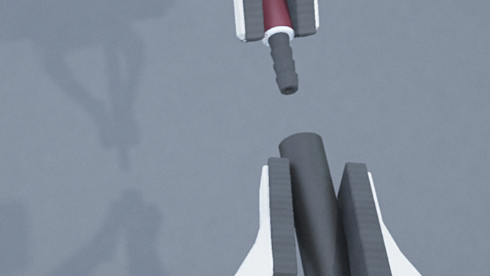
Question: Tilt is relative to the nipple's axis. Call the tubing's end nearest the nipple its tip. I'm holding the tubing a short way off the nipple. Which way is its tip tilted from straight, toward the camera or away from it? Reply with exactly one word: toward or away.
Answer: away
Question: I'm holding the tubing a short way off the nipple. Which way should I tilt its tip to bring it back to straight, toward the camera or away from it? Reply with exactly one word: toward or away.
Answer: toward
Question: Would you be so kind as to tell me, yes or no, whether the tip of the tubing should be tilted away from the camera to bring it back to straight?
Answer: No
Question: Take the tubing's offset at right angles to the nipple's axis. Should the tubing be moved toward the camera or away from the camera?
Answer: toward the camera
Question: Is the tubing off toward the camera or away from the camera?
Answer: away from the camera
